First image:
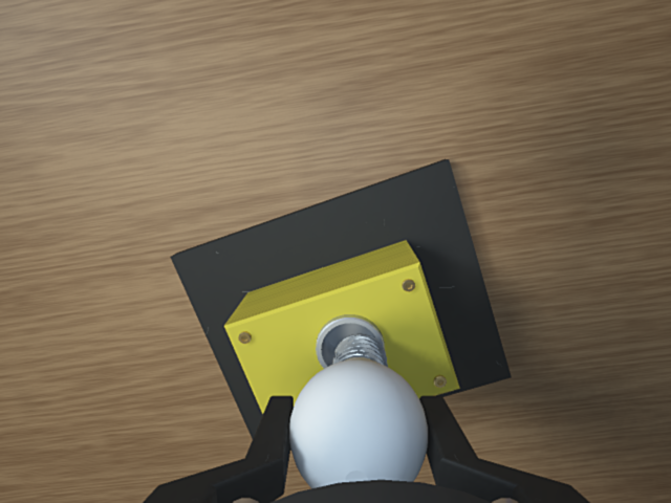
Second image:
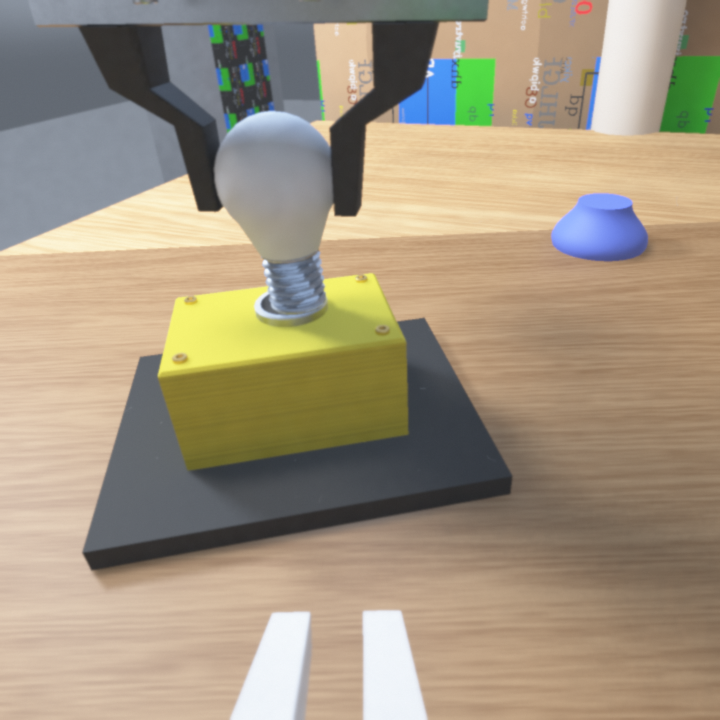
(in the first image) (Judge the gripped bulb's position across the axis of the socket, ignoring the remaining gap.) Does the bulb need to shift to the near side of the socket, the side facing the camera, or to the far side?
near

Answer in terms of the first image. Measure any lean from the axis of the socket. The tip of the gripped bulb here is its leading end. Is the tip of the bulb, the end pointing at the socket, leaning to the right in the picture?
Yes

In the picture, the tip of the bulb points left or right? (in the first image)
right

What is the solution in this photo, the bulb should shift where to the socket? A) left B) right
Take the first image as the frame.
A

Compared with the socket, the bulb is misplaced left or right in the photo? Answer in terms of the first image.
Right
